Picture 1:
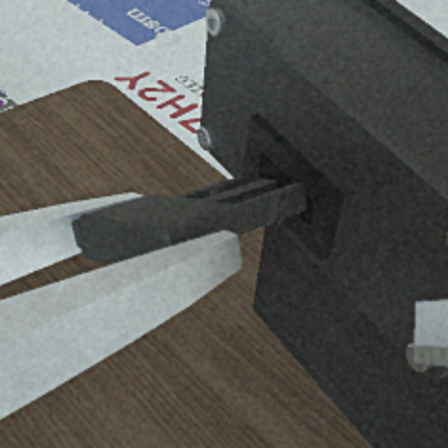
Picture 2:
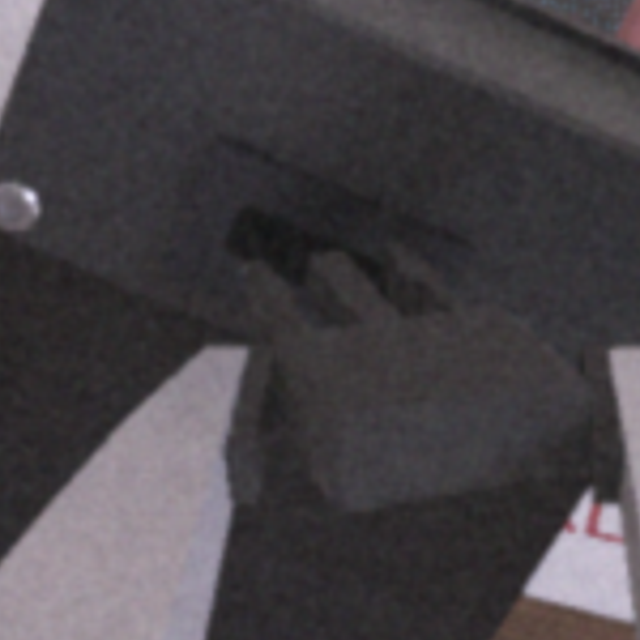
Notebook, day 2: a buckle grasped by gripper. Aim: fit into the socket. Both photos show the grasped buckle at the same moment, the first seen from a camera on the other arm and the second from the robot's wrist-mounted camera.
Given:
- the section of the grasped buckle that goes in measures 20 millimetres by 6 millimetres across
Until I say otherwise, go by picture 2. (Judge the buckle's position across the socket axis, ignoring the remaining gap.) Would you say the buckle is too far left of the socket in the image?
No
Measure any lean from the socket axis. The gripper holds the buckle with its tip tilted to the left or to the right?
The tip is tilted to the left.
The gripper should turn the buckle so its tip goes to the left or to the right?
So the tip goes to the right.
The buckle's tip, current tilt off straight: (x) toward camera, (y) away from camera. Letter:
y
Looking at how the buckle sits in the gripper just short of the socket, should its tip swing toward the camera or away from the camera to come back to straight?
Its tip should swing 12.7° toward the camera.
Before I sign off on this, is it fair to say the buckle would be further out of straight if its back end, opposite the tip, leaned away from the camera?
No
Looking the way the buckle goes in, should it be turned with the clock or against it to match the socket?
With it
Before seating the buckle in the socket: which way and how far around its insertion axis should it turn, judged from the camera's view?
clockwise 25.4°
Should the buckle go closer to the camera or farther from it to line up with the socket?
Farther
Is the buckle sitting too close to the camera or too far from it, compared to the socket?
Too close
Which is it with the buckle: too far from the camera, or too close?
Too close to the camera, 1.0 mm.
